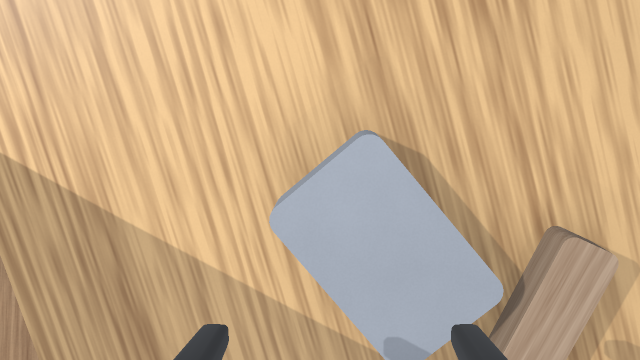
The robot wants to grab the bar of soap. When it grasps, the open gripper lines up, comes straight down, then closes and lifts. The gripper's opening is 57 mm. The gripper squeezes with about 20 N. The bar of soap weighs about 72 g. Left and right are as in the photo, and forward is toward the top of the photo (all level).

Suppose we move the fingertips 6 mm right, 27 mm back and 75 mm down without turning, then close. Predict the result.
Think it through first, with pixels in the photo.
Open fingertips: (280, 321) and (427, 321)
Their height above the table: 10 mm
Way in: a finger hits the bar of soap at (435, 342).
Answer: A finger hits the bar of soap on the way in.

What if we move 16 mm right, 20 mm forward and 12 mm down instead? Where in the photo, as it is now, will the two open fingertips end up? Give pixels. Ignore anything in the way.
(292, 246) and (503, 246)

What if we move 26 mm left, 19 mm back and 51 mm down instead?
(181, 324) and (344, 324)
